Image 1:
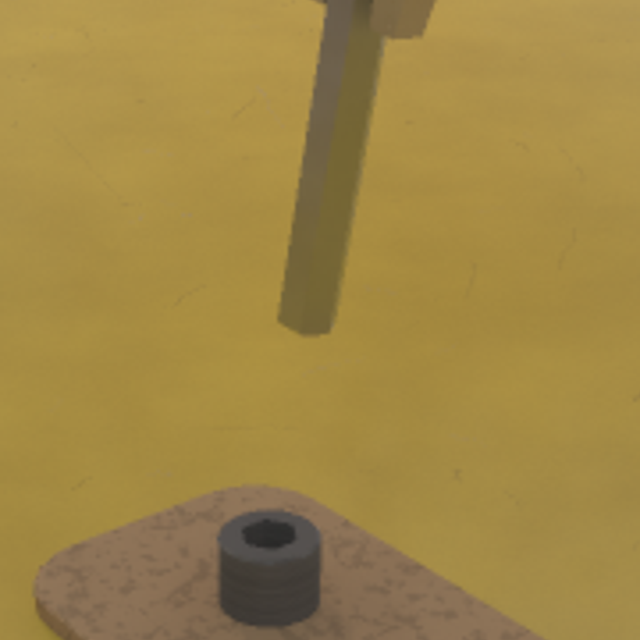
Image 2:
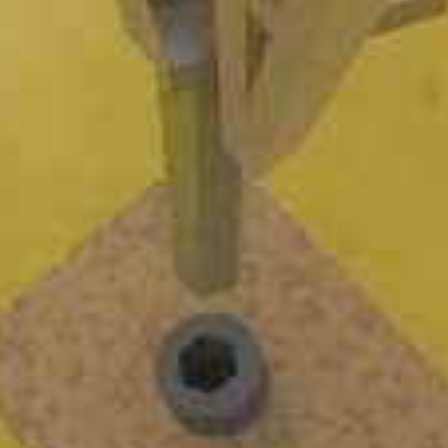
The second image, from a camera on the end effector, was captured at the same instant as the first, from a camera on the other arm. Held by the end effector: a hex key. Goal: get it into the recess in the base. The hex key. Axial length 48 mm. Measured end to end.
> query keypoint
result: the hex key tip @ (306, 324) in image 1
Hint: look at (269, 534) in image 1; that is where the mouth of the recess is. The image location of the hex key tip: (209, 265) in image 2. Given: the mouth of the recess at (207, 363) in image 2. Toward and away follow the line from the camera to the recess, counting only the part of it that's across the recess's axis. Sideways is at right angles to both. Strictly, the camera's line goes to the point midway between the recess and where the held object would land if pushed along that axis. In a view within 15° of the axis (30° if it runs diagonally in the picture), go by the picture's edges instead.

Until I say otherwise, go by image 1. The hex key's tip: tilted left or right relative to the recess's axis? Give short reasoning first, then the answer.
Tip at (306, 324)
30 mm back along its center line: (348, 69)
If it were straight, that would be at (309, 63)
The difference has a component of 39.4 px right
At about 9.42 px/mm, that's 39.4 / 9.42 = 4.2 mm
Its back end leans asin(4.2 / 30) = 8° that way, so its tip points left
=> left

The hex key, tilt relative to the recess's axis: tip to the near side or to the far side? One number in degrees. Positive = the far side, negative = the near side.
2

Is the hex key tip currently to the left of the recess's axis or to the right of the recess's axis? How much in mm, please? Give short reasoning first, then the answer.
Tip at (306, 324), recess at (269, 534)
Gap along the axis ≈ 28.0 mm
Pushed straight in, it lands at (303, 532)
Its miss has a component of 34.3 px right
Scale that way ≈ 8.04 px/mm
Offset = 34.3 / 8.04 = 4.3 mm
=> right, 4.3 mm

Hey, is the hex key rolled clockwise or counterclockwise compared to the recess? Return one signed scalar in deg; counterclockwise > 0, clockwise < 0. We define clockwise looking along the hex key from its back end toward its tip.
-22
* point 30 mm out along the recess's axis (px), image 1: (269, 310)
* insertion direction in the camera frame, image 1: [0.00, 0.85, 0.53]
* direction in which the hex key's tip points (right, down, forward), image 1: [-0.14, 0.82, 0.56]
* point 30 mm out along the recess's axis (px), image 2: (162, 266)
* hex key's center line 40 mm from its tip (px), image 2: (207, 62)
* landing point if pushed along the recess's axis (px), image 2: (244, 357)
